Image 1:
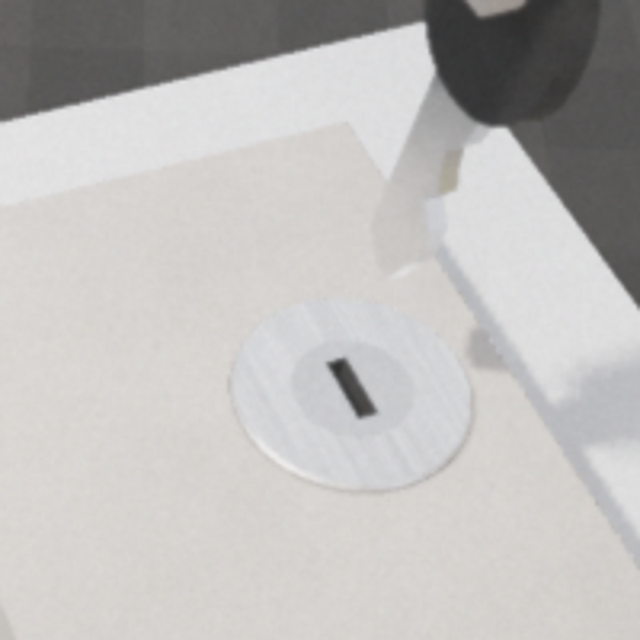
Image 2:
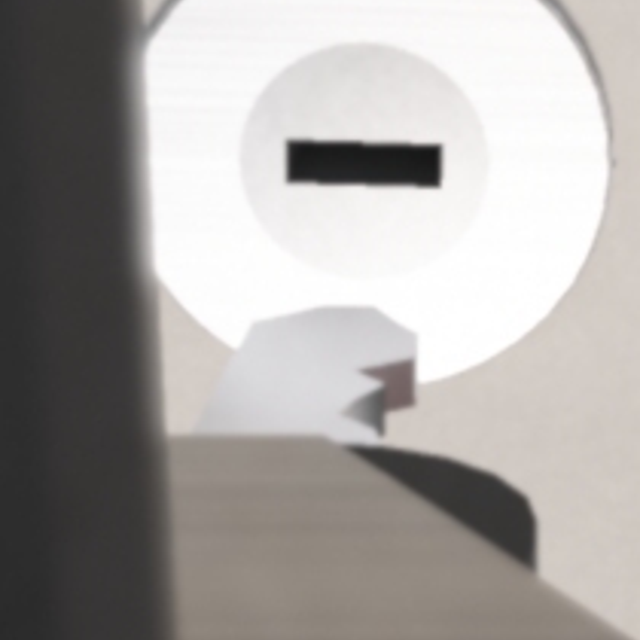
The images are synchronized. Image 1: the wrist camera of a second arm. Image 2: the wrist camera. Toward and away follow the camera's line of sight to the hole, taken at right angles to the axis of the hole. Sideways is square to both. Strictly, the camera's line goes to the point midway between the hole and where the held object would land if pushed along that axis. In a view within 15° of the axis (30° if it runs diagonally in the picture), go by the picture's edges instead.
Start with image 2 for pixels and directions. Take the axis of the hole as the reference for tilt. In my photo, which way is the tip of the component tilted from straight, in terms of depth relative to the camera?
Away from the camera

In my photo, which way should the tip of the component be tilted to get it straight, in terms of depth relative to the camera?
Toward the camera

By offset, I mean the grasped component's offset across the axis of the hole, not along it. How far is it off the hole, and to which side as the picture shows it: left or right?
1 mm to the right

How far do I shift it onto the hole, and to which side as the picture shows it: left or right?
1 mm to the left

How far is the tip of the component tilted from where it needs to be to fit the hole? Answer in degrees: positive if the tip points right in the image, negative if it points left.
+2°

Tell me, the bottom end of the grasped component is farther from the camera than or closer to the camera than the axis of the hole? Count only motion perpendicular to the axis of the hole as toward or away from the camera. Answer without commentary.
farther
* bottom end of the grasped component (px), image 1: x=390, y=268
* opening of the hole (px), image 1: x=352, y=388
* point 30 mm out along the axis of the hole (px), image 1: x=410, y=207
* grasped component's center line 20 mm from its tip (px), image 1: x=457, y=119
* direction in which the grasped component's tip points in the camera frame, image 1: [-0.12, 0.58, 0.81]
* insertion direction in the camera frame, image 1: [-0.01, 0.53, 0.85]
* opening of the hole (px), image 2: x=364, y=163
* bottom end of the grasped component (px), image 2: x=348, y=326
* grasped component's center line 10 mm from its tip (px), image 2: x=326, y=386
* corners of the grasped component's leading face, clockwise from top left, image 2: x=322, y=303, x=374, y=303, x=375, y=349, x=322, y=348
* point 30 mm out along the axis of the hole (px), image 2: x=312, y=376
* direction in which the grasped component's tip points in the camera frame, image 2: [0.01, -0.17, 0.99]
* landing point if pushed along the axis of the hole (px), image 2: x=381, y=177
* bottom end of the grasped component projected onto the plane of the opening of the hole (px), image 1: x=349, y=396

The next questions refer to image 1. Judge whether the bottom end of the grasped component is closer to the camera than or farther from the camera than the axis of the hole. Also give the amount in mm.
1 mm closer

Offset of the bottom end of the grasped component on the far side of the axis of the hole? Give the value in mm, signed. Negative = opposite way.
-1
